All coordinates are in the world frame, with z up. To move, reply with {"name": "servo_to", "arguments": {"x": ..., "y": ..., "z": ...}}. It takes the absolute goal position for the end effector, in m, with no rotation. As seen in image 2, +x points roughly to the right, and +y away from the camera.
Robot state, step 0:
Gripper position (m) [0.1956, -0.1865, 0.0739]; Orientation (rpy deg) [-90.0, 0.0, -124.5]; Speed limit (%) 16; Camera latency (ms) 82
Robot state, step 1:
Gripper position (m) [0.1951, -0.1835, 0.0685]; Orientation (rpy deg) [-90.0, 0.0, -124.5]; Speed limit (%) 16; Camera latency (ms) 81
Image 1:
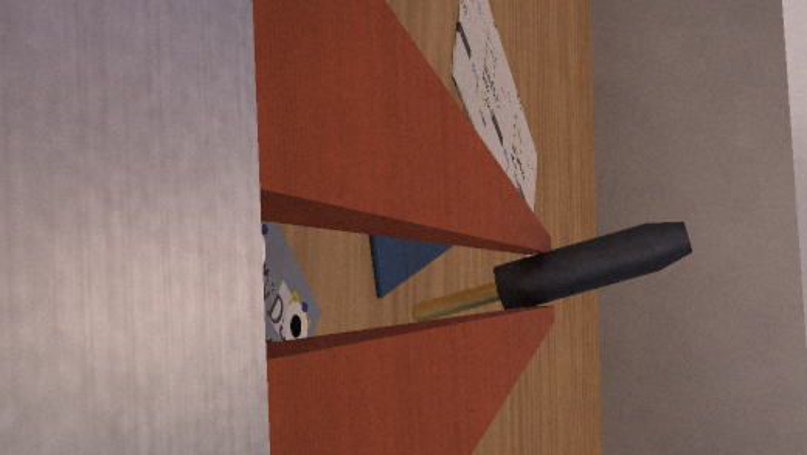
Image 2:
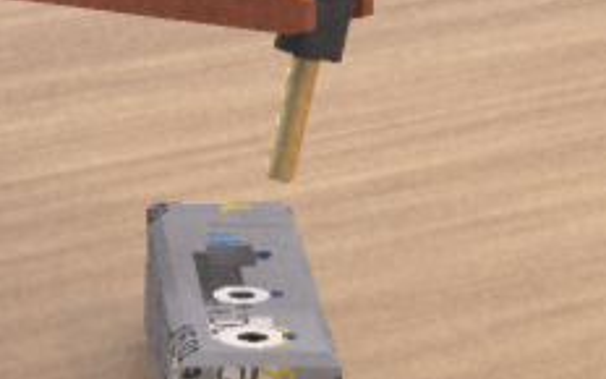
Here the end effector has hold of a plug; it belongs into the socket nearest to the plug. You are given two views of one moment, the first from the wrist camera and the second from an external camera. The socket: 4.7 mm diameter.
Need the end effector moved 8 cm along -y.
{"name": "servo_to", "arguments": {"x": 0.1951, "y": -0.2635, "z": 0.0685}}
